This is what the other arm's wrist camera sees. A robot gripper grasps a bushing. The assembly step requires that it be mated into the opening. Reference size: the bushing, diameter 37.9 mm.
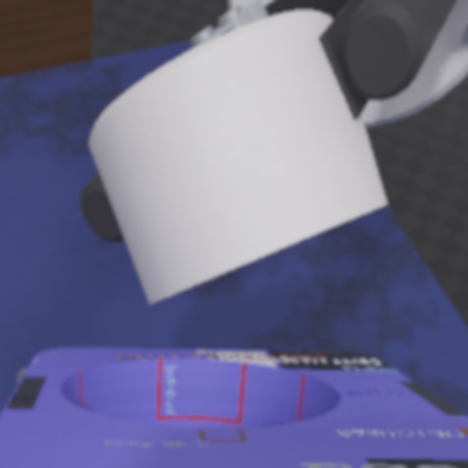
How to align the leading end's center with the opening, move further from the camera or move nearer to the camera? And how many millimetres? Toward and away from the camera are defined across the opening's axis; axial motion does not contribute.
Nearer, 16 mm
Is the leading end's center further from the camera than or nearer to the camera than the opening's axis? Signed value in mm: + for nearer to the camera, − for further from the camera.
-16
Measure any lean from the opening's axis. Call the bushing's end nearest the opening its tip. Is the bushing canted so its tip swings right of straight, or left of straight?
Right
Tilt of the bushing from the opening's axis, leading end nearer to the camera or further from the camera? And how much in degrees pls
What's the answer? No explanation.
Nearer, 5 deg
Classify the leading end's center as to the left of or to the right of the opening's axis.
Right
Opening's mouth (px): (197, 387)
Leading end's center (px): (262, 257)
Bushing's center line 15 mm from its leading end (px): (229, 160)
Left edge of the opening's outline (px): (63, 381)
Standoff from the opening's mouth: 17 mm
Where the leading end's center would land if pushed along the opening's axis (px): (253, 366)
